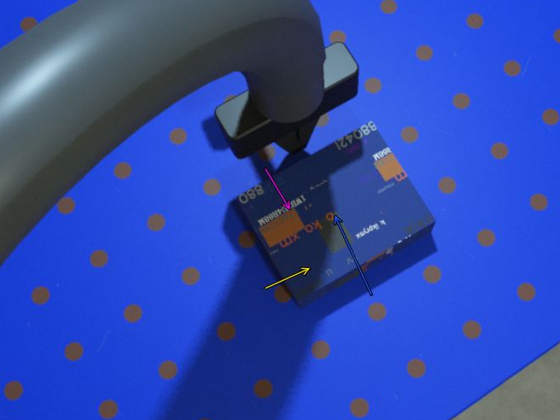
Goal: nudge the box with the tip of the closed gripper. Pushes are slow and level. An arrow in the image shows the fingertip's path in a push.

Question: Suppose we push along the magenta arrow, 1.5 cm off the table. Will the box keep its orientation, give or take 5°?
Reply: No.
